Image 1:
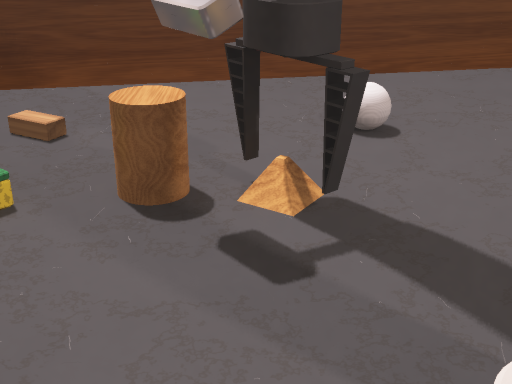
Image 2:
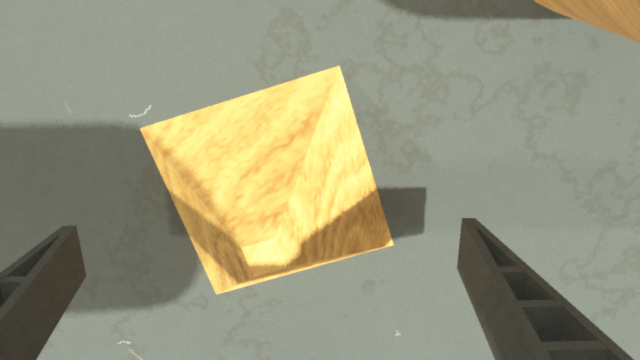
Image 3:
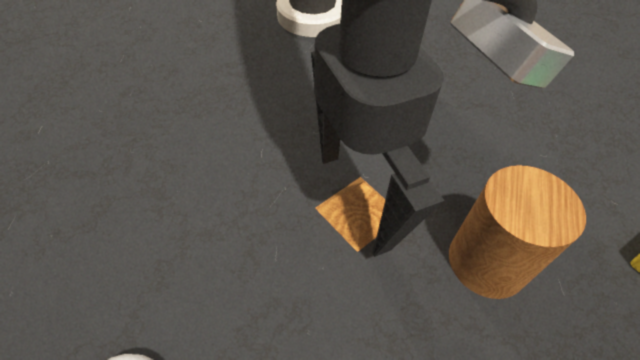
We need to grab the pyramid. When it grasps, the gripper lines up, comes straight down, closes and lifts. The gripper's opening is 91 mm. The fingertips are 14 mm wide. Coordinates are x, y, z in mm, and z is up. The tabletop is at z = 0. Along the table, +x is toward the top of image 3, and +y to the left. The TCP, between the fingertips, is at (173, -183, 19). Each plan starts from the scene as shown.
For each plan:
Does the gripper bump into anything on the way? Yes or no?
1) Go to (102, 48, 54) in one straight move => No
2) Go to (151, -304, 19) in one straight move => Yes
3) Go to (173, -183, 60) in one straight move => No
